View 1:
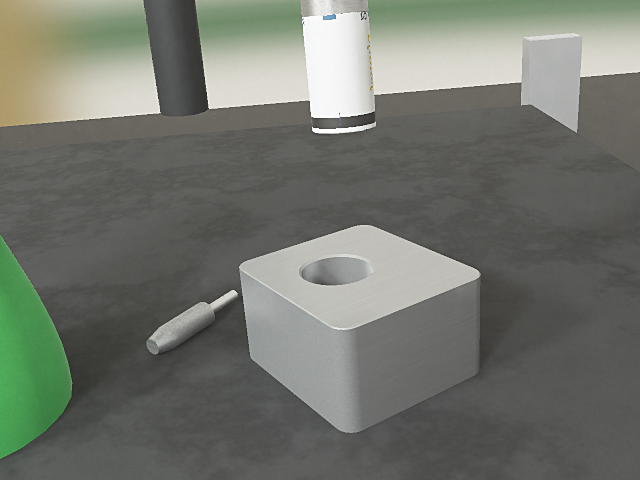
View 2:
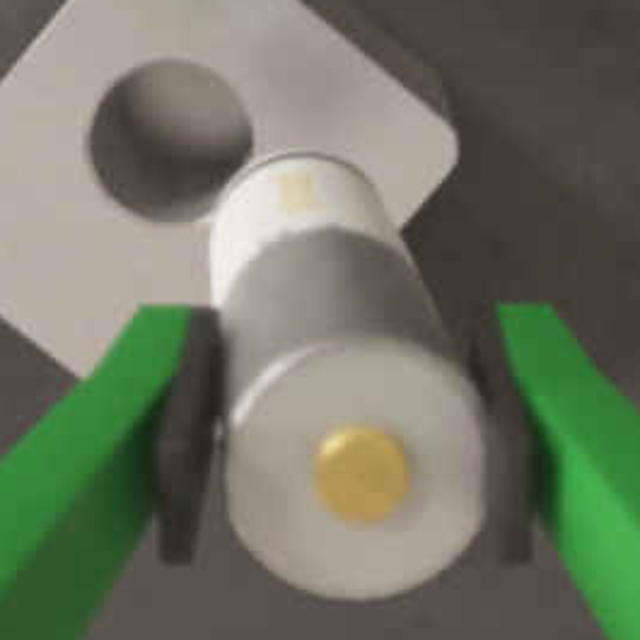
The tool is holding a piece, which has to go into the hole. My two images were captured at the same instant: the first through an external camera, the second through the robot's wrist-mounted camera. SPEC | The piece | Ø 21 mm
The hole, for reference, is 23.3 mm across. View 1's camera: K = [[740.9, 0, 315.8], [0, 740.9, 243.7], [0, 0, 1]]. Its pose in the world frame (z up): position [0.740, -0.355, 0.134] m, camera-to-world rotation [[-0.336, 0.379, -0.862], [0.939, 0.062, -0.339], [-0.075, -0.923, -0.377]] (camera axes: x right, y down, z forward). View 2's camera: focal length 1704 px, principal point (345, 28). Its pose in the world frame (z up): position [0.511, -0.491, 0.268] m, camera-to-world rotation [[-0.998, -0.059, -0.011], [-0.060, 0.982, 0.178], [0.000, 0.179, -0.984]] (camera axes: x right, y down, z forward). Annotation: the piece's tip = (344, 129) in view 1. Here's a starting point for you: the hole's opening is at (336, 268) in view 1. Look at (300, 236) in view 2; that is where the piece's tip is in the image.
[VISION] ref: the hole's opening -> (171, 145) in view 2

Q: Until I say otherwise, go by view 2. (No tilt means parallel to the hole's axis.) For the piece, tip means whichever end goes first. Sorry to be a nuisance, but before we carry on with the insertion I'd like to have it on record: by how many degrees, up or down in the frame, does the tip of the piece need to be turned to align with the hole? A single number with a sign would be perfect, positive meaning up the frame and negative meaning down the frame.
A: +3°

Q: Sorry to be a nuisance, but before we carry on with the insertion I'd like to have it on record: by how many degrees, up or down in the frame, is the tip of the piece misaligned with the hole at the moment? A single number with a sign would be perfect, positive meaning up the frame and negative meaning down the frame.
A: -3°

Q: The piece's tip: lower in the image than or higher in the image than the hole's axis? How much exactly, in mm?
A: 0.4 mm lower

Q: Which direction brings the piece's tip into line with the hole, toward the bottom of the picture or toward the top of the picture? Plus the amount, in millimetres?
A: 0.4 mm up

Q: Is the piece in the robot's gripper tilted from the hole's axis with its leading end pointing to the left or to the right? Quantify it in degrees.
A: 5° left

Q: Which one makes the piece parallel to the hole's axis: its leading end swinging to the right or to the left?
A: Right
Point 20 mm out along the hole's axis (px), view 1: (332, 211)
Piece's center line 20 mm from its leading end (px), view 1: (339, 66)
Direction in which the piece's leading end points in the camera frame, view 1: [0.09, 0.96, 0.28]
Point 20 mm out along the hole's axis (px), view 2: (155, 183)
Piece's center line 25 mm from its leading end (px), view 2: (316, 299)
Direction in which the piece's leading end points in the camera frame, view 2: [-0.09, -0.13, 0.99]
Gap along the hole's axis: 41.8 mm
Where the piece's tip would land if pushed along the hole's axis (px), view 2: (308, 148)
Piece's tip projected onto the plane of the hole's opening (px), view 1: (351, 246)
